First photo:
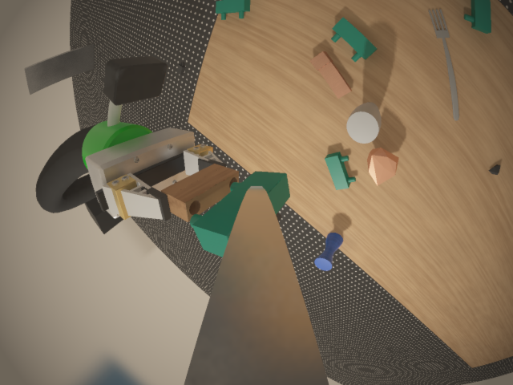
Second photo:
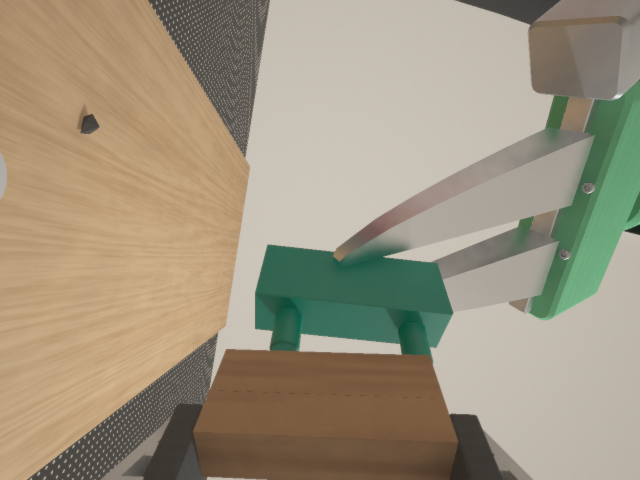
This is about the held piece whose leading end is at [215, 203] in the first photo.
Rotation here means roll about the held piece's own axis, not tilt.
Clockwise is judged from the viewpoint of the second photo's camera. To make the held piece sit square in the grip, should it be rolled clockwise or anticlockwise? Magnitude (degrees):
anticlockwise, 6 degrees
